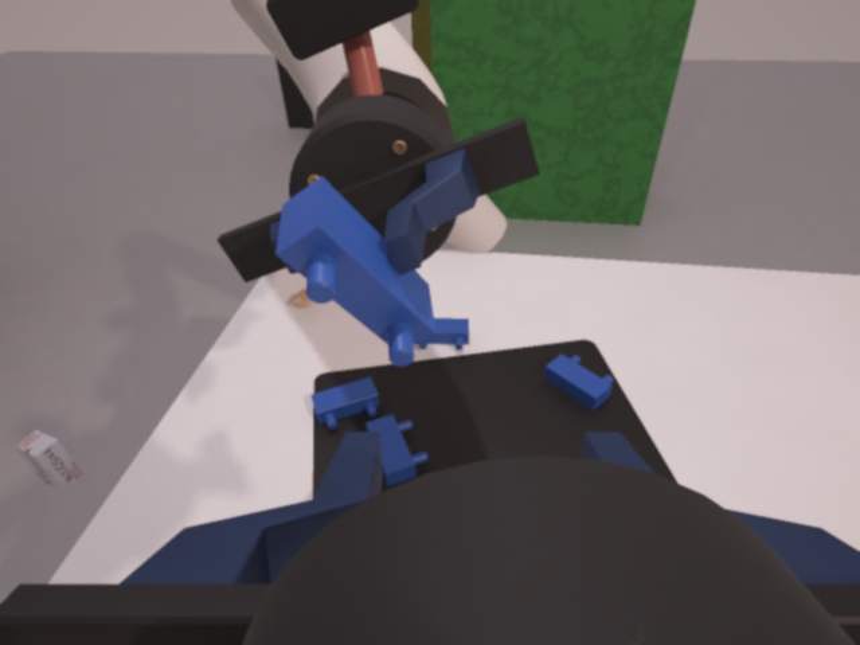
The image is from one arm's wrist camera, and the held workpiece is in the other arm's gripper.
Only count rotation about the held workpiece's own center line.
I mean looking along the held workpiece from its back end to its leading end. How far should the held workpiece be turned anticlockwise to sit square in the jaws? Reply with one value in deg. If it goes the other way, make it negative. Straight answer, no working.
14

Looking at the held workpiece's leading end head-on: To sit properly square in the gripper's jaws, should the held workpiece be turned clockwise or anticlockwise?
Clockwise

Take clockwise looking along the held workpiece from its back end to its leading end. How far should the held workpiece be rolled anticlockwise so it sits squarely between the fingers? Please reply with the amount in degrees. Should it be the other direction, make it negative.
14
